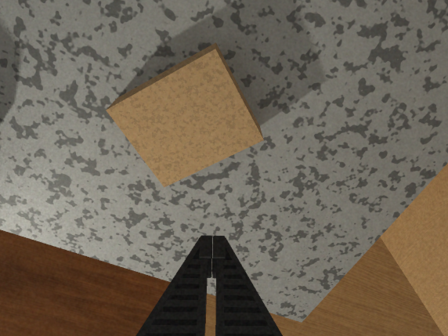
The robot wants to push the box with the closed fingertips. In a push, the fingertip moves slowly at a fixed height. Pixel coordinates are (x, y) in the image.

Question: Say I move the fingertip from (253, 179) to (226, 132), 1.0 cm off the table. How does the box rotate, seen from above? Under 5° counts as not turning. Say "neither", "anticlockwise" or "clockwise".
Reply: anticlockwise

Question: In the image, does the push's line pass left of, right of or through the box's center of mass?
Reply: Right of it

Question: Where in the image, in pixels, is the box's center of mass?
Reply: (188, 118)
